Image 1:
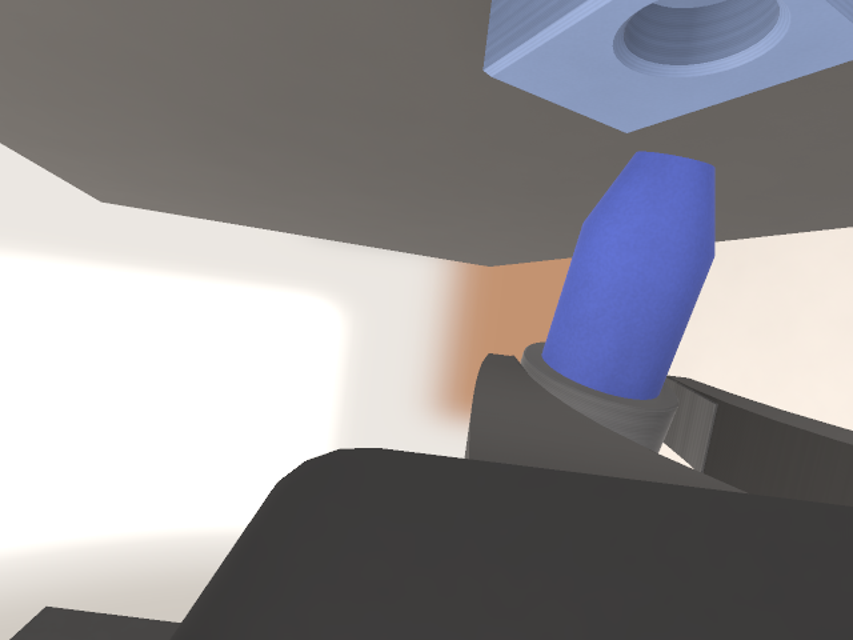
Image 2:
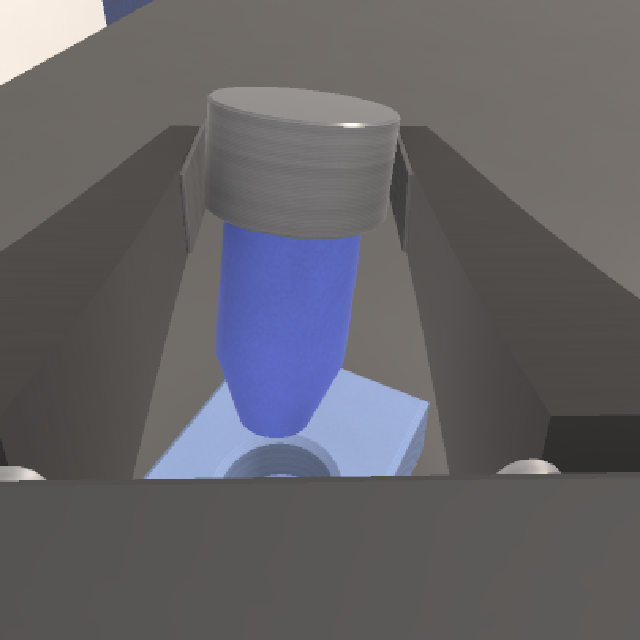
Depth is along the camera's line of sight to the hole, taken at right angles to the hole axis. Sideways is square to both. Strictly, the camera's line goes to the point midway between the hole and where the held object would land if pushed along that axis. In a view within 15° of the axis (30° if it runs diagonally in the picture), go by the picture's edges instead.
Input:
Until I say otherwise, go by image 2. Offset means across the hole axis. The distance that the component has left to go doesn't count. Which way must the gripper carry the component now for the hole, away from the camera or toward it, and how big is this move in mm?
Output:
Toward the camera, 2.0 mm.

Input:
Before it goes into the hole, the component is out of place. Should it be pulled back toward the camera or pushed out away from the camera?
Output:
Pulled back

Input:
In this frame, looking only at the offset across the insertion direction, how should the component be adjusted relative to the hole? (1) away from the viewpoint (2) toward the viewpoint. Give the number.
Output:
2

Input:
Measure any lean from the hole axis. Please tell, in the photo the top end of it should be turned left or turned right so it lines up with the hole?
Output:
left

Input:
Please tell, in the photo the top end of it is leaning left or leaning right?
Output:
right

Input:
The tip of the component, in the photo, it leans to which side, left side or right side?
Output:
left

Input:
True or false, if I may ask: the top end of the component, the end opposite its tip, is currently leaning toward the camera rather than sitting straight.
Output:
False
